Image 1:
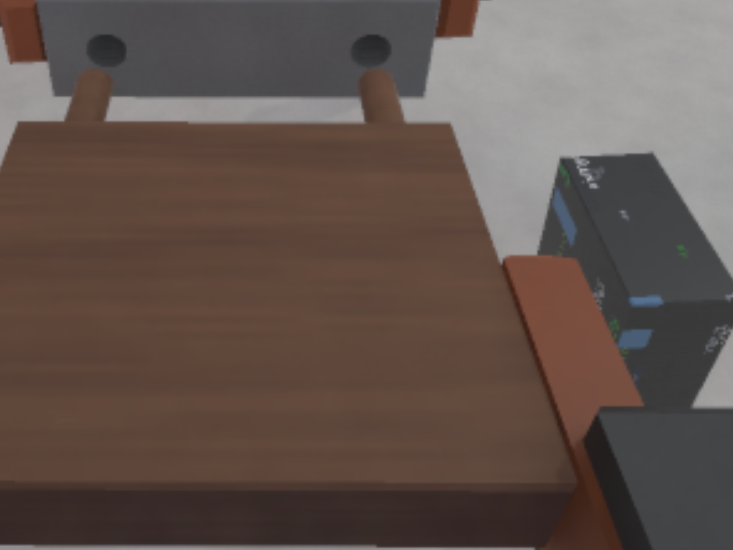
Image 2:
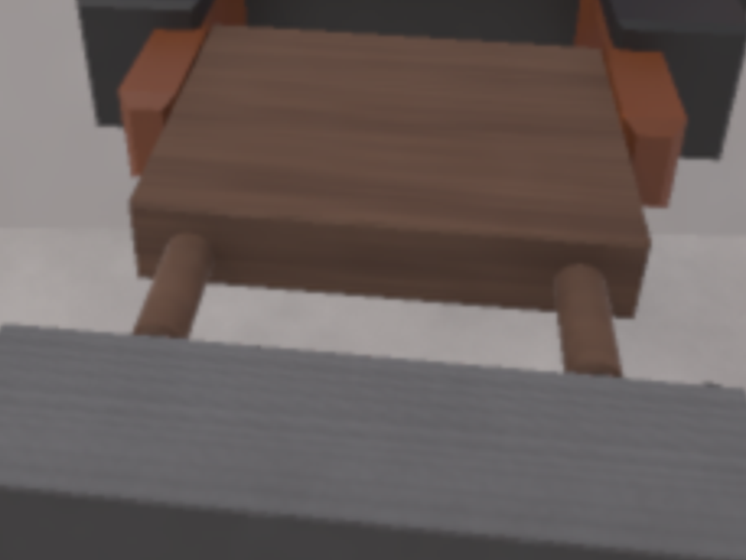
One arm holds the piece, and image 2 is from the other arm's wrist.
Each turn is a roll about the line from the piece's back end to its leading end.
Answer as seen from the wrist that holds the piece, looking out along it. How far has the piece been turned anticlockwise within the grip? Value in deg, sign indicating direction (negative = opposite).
1.1
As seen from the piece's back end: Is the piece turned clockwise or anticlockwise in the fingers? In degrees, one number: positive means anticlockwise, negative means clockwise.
1.1
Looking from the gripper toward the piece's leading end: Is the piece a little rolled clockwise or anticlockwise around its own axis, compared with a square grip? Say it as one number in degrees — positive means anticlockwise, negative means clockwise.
1.1
